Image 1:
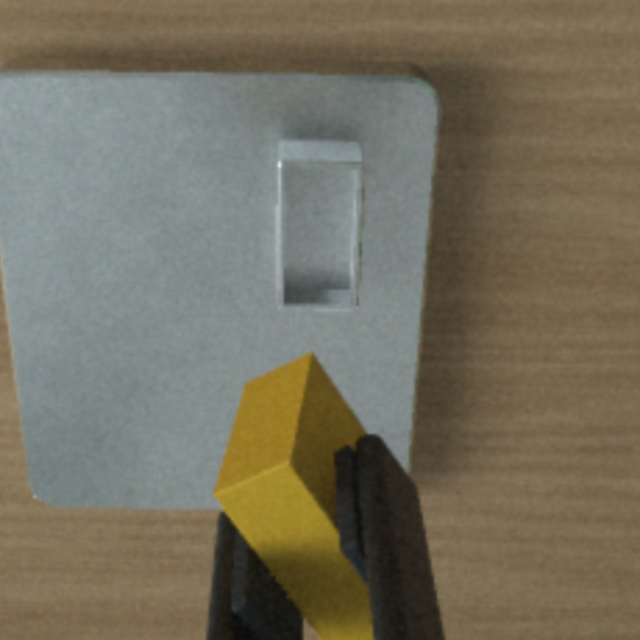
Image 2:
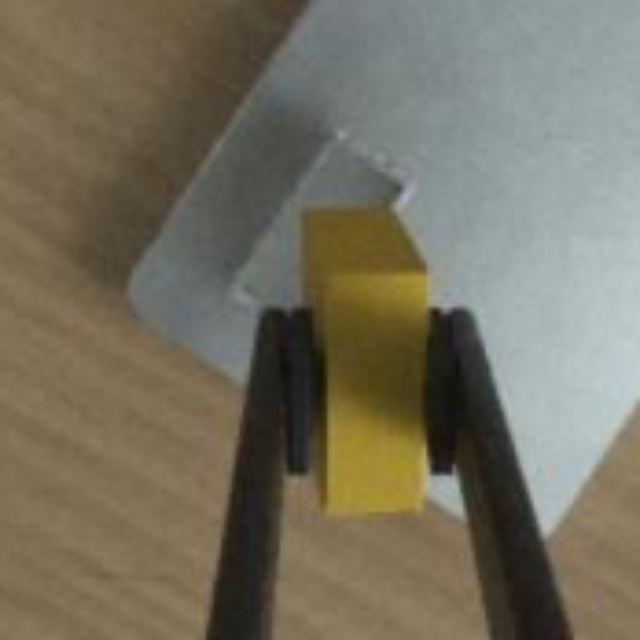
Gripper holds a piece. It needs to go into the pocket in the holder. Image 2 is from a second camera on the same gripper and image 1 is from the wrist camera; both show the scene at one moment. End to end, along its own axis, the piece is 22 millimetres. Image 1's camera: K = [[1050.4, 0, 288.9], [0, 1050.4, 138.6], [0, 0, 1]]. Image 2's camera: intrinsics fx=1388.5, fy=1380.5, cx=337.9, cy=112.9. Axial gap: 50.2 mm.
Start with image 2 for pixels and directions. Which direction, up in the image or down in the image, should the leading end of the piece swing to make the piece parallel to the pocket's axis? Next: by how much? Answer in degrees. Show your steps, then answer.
Leading end at [346, 314]
20 mm back along its center line: [372, 387]
If it were straight, that would be at [361, 358]
The difference has a component of 29.0 px down in the image
At about 9.93 px/mm, that's 29.0 / 9.93 = 2.9 mm
Its tail end leans asin(2.9 / 20) = 8° that way, so its leading end points up in the image
Final answer: Down, 8°

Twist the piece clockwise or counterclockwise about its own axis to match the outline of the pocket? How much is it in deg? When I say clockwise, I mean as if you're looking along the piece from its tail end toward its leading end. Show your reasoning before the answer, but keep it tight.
Across its leading end, its midline runs from [301, 315] to [390, 312]
Matched to the pocket, that would run from [309, 292] to [382, 335]
So it's rolled about 33° counterclockwise
Final answer: Clockwise, 33°

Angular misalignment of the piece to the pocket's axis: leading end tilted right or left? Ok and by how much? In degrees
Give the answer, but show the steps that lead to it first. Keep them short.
Leading end at [346, 314]
20 mm back along its center line: [372, 387]
If it were straight, that would be at [361, 358]
The difference has a component of 11.0 px right
At about 10.12 px/mm, that's 11.0 / 10.12 = 1.1 mm
Its tail end leans asin(1.1 / 20) = 3° that way, so its leading end points left
Final answer: Left, 3°

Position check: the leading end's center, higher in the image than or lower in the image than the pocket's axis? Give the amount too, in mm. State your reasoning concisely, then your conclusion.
Leading end at [346, 314], pocket at [321, 240]
Gap along the axis ≈ 50.2 mm
Pushed straight in, it lands at [319, 240]
Its miss has a component of 0.4 px up in the image
Scale that way ≈ 6.63 px/mm
Offset = 0.4 / 6.63 = 0.1 mm
Final answer: Higher, 0.1 mm
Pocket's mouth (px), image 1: [319, 238]
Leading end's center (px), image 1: [330, 441]
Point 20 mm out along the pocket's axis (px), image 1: [322, 306]
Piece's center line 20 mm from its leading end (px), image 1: [314, 550]
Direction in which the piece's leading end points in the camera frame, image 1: [0.13, -0.35, 0.93]
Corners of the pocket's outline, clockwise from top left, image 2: [337, 142], [404, 185], [304, 337], [237, 295]
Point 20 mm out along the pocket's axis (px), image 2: [330, 265]
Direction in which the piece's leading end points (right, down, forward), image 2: [-0.13, -0.22, 0.97]
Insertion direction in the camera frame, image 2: [-0.07, -0.08, 0.99]
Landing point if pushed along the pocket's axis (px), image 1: [320, 238]

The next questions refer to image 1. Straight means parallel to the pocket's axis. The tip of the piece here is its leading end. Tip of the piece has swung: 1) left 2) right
2
